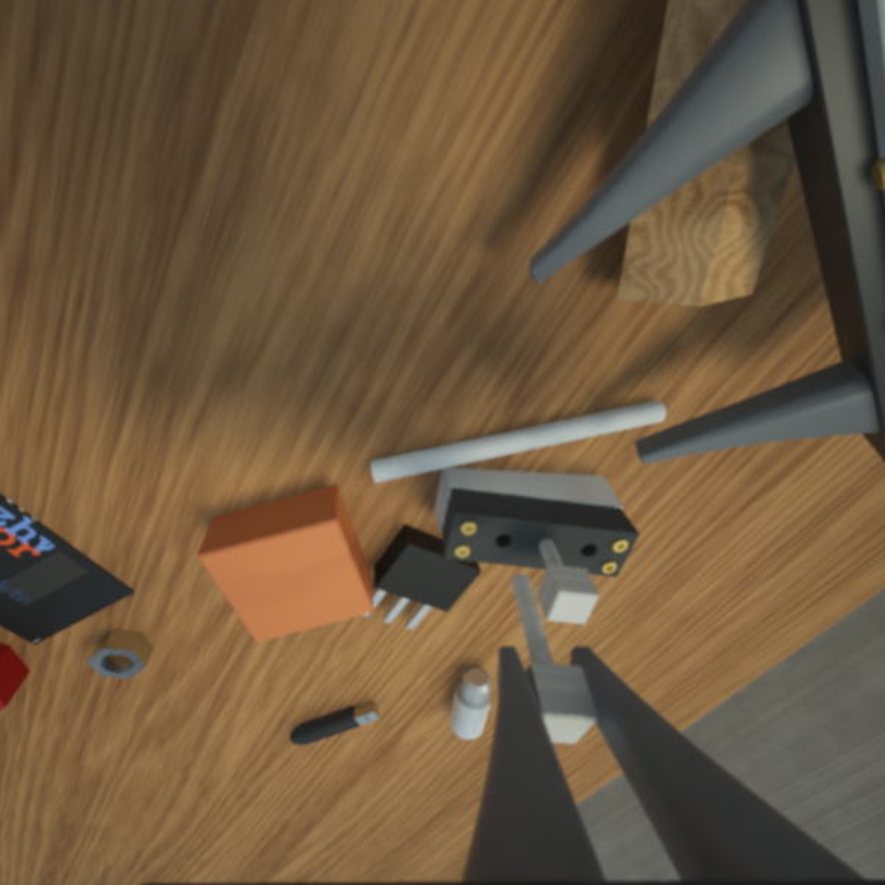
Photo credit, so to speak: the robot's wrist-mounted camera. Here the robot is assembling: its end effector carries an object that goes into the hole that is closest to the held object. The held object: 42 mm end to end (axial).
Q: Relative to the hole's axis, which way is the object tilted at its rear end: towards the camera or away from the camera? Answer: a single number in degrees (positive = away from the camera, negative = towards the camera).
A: 5
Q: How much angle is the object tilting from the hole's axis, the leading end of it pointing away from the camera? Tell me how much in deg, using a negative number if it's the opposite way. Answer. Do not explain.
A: -5
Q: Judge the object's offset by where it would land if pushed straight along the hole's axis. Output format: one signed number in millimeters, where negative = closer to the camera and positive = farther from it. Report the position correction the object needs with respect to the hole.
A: 5
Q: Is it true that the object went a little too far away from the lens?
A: No
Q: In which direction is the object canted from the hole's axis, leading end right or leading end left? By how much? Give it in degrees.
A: 1° right
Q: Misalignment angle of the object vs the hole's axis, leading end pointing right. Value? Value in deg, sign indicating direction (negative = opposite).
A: 1
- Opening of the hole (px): (503, 541)
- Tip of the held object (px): (520, 579)
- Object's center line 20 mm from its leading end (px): (536, 641)
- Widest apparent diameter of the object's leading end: 18 px
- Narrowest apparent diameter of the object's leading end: 11 px
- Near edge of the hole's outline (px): (501, 535)
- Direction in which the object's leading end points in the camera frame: [-0.02, -0.61, 0.80]
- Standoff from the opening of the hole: 0.025 m
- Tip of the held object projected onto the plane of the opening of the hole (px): (504, 528)
